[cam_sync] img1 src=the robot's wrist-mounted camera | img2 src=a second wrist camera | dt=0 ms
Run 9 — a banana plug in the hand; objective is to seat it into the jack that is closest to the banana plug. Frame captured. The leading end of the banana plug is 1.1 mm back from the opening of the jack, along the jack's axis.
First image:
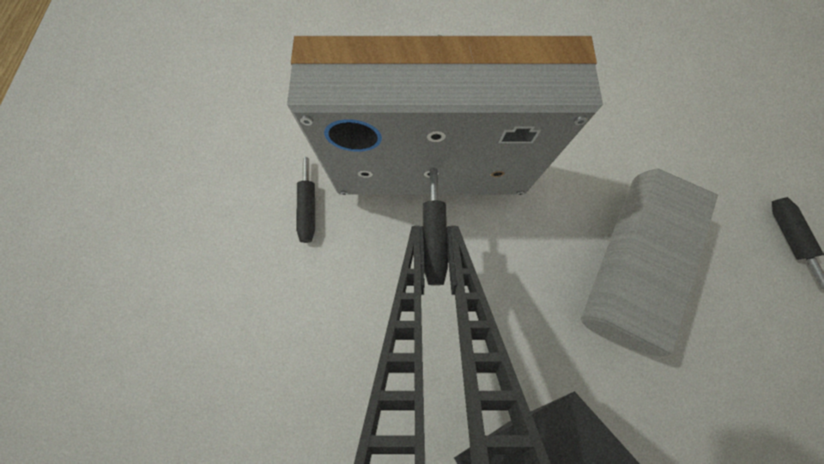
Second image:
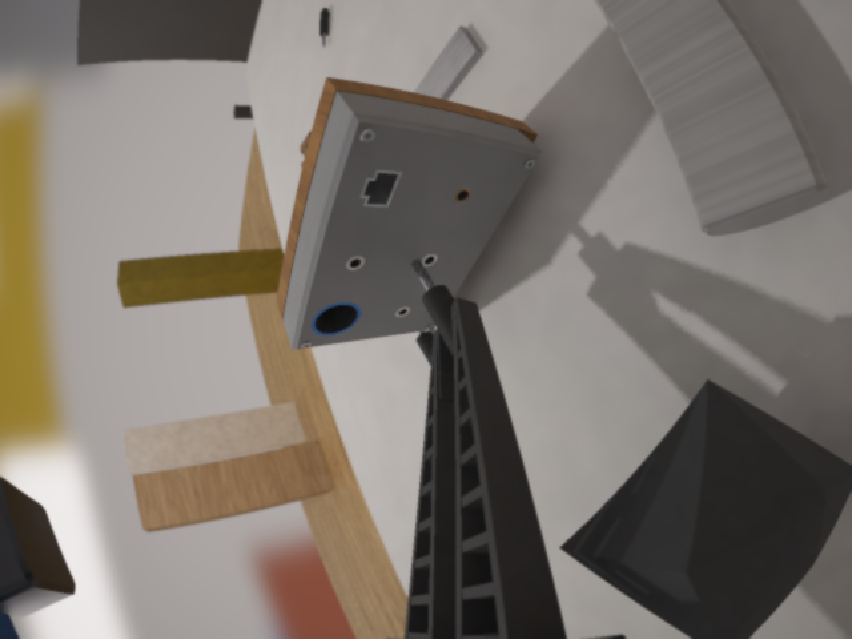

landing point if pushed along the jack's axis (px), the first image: [433, 167]
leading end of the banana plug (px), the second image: [415, 261]
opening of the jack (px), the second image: [429, 260]
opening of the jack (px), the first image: [431, 174]
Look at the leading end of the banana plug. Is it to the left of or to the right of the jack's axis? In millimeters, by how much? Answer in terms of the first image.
right, 1 mm
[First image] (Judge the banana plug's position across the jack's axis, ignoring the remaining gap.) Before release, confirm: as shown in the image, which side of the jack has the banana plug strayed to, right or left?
Right
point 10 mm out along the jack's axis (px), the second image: [439, 277]
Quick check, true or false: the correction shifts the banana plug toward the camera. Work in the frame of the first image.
False
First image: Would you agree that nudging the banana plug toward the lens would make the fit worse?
Yes
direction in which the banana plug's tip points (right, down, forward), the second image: [-0.42, -0.77, 0.49]
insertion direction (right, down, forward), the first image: [0.00, -0.96, 0.28]
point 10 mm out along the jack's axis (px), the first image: [431, 192]
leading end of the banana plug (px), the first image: [433, 169]
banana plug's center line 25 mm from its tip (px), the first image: [434, 219]
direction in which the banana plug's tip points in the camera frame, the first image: [0.00, -0.96, 0.28]
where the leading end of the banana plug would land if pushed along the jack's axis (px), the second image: [414, 259]
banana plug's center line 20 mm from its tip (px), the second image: [437, 298]
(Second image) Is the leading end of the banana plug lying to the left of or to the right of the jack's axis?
left
